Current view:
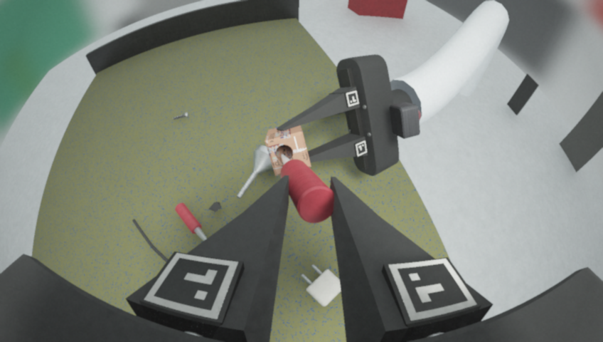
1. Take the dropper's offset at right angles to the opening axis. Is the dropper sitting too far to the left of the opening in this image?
Yes
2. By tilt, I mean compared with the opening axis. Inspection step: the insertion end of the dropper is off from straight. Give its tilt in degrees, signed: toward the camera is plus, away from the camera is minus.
-6°
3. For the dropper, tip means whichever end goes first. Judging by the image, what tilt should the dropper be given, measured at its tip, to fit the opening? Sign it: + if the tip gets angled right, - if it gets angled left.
10°
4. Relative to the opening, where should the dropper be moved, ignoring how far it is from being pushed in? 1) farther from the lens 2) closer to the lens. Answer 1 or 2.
1
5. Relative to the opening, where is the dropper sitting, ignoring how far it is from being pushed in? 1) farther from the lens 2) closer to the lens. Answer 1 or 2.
2
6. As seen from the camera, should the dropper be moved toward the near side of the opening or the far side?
far
